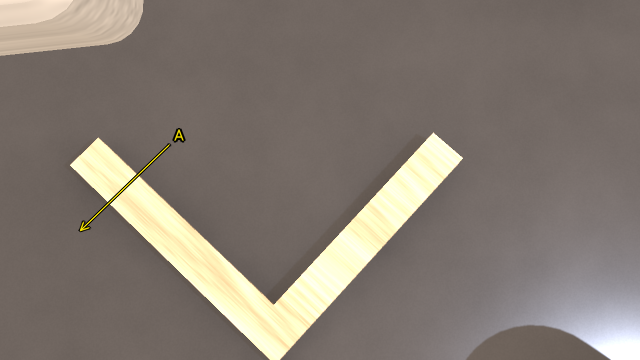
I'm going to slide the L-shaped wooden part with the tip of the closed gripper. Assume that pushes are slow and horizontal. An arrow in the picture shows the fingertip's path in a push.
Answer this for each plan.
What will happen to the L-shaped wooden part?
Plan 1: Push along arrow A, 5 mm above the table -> It slides, and turns counterclockwise by about 25° (seen from above).
